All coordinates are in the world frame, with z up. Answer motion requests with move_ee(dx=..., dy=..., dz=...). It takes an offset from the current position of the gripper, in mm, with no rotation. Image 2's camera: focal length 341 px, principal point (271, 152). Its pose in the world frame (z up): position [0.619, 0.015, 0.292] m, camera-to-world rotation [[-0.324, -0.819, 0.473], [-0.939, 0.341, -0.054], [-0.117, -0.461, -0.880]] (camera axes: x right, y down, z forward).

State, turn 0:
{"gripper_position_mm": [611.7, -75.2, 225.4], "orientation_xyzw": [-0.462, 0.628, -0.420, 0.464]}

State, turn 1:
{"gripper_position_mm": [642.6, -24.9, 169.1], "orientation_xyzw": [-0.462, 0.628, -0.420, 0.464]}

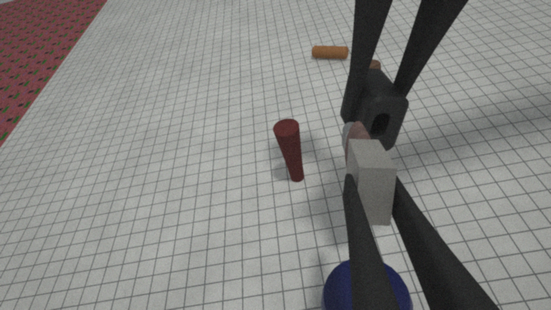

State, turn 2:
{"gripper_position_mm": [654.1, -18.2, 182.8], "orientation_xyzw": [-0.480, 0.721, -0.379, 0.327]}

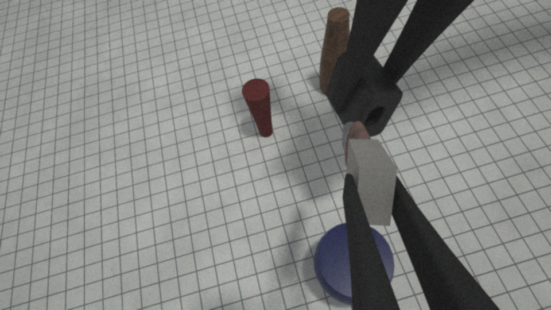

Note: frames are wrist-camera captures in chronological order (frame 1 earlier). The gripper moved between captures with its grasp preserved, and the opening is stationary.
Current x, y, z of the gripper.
[654.1, -18.2, 182.8]

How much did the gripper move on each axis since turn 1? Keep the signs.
[11.5, 6.7, 13.7]

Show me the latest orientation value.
[-0.480, 0.721, -0.379, 0.327]
